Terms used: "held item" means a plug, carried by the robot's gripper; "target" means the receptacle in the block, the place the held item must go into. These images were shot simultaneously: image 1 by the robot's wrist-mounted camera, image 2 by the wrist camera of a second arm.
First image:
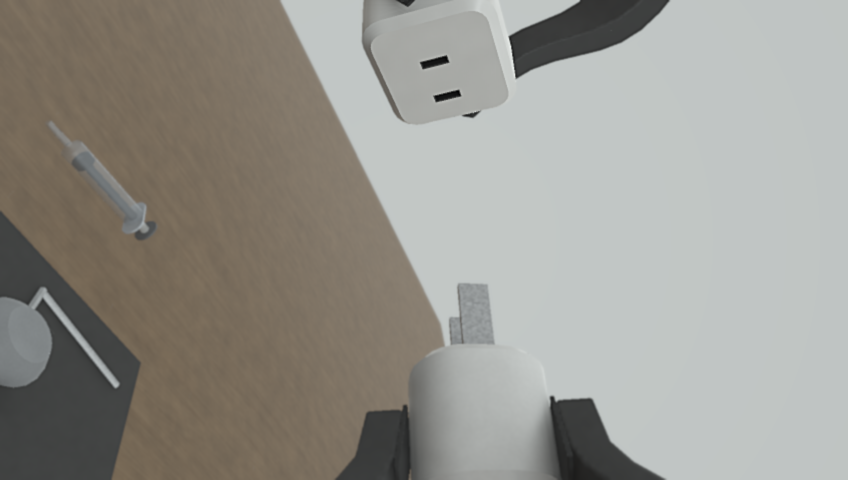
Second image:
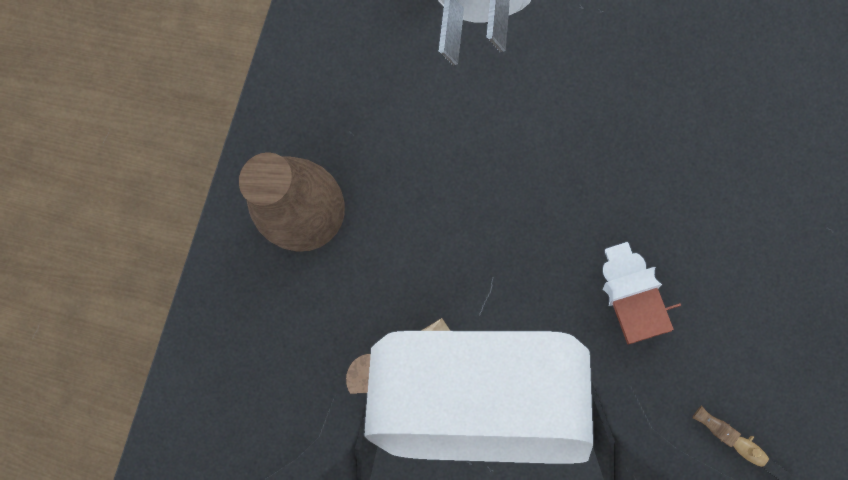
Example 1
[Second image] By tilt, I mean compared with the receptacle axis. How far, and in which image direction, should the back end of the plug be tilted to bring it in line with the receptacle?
3° to the left

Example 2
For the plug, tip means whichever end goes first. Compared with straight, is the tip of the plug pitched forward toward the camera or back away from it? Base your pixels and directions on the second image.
The tip is pitched back away from the camera.

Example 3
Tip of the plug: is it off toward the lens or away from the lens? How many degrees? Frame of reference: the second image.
Away from the lens, 3°

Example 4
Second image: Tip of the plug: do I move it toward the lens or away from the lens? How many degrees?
Toward the lens, 3°

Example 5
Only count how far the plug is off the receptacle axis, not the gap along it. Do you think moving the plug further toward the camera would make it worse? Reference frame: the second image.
Yes

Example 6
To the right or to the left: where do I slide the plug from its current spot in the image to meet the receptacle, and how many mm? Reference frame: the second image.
To the right, 2 mm

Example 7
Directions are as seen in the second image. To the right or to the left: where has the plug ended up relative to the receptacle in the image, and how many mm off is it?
To the left, 2 mm
